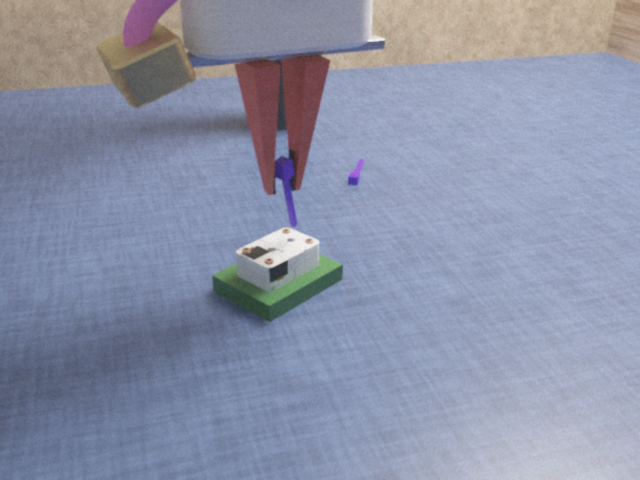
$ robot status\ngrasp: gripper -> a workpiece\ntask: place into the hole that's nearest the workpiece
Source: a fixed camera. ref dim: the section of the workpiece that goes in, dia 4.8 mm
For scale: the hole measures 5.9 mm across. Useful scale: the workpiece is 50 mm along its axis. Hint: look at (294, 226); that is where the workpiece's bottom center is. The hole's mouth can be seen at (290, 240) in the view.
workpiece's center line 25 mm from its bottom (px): (288, 194)
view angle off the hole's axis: 62°
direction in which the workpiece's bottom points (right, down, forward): [0.12, 0.76, 0.63]
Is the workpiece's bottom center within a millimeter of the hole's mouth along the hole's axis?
no
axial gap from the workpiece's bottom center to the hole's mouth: 9.5 mm
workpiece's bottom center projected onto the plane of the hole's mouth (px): (294, 239)
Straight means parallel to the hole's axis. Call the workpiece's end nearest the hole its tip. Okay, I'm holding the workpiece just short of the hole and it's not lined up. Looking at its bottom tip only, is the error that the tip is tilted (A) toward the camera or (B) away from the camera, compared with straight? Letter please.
B
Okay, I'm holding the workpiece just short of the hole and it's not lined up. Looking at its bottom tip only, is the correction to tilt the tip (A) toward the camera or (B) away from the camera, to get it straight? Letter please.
A
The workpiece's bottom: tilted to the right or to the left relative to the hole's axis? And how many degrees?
8° right
